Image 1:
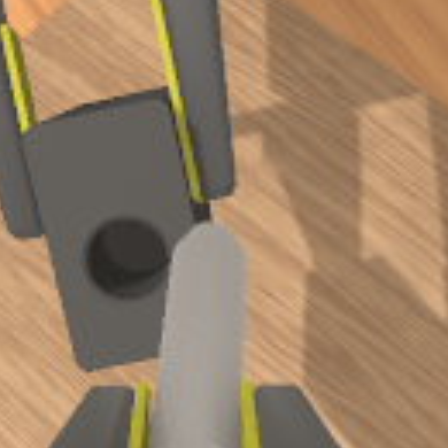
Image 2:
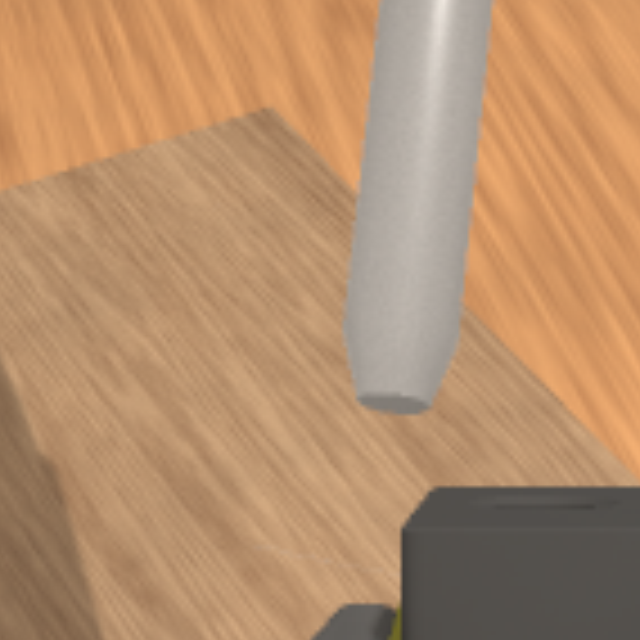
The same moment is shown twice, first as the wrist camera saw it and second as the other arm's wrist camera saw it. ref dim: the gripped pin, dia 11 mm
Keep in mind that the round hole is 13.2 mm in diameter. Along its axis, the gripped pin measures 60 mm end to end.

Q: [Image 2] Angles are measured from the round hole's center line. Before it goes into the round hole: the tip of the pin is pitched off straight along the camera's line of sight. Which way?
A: Toward the lens

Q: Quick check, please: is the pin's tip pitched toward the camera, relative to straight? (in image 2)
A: Yes

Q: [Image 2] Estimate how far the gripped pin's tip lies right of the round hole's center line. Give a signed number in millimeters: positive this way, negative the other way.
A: -14.3

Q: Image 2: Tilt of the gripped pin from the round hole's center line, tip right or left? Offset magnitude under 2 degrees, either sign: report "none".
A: Left

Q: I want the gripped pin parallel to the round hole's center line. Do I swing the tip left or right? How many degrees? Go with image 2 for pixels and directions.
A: 6 degrees right
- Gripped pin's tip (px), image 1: [210, 241]
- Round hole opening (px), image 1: [127, 261]
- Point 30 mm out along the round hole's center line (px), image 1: [111, 295]
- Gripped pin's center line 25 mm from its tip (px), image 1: [204, 324]
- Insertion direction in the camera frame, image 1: [0.02, -0.22, 0.98]
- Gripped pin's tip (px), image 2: [393, 404]
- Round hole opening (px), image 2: [543, 502]
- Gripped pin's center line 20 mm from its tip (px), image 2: [414, 203]
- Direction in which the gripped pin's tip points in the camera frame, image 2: [-0.09, 0.98, -0.16]
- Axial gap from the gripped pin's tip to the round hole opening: 9.5 mm
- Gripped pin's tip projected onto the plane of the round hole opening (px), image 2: [394, 503]
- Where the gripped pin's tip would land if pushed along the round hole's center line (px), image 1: [211, 233]
